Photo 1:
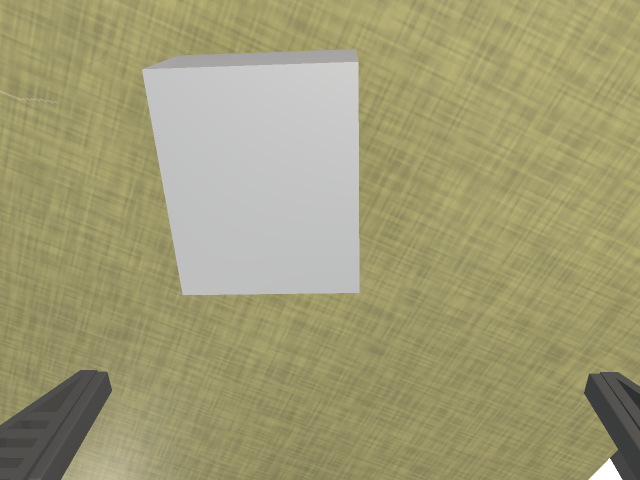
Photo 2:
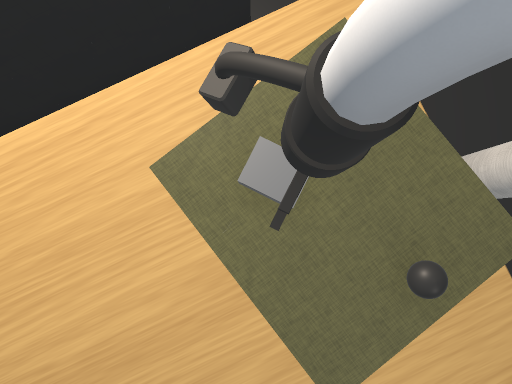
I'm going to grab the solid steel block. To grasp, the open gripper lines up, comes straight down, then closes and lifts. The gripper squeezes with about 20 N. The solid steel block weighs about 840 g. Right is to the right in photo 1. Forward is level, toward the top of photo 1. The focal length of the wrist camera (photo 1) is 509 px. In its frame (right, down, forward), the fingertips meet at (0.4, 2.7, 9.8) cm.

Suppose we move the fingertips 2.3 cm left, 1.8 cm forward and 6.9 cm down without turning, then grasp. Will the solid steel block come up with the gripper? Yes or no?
Yes
